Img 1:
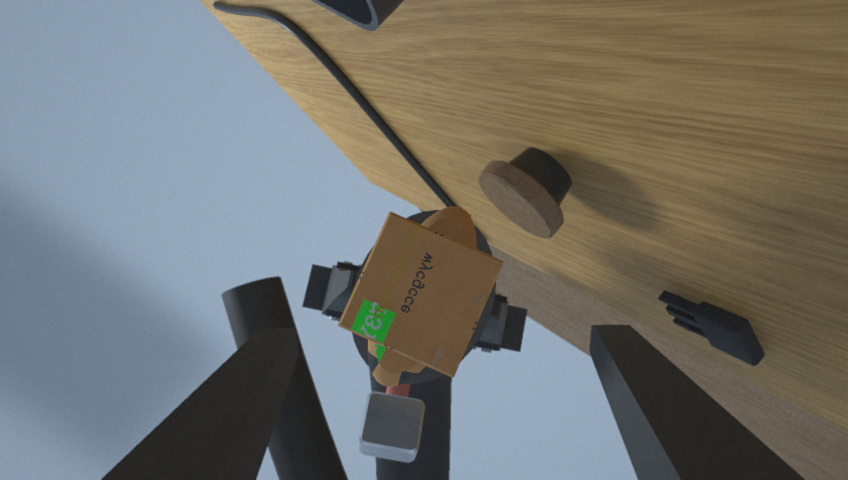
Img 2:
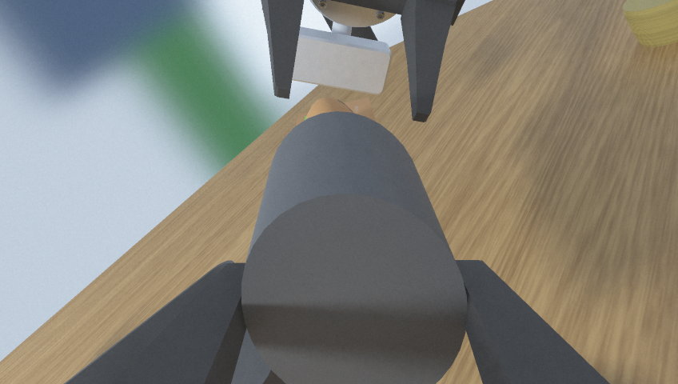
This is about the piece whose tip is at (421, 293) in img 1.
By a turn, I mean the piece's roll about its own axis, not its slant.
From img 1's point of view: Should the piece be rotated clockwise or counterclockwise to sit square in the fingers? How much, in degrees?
counterclockwise, 12.2 degrees
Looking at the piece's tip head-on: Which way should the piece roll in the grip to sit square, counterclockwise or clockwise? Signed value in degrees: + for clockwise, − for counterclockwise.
-12.2
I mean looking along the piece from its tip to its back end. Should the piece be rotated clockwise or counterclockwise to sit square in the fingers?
counterclockwise
